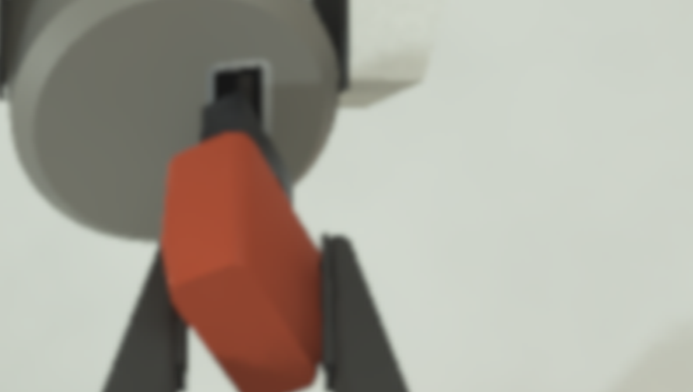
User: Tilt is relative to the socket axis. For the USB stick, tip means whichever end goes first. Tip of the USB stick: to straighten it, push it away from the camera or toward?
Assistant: Toward
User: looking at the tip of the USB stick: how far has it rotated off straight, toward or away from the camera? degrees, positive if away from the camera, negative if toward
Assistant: +5°
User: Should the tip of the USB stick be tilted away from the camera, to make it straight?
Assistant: No
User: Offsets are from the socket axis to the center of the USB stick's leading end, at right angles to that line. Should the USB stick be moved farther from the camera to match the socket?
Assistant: No
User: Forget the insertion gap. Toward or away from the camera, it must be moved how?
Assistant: Toward the camera
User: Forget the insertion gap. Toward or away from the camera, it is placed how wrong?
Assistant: Too far away from the camera
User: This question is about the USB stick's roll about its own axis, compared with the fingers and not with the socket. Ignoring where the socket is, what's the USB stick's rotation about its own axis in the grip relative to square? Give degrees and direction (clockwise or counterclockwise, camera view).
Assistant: 27° counterclockwise
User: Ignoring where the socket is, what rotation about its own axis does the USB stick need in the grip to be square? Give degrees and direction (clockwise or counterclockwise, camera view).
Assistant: 27° clockwise
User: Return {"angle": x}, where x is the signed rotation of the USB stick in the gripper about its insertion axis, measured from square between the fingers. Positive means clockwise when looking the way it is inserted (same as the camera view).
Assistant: {"angle": -27}
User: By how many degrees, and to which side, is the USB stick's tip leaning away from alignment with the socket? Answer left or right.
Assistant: 11 degrees, right
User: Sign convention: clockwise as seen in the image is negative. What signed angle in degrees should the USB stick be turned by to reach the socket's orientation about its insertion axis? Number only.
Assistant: -27
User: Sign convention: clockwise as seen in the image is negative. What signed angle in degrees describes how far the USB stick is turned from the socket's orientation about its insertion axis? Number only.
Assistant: 27
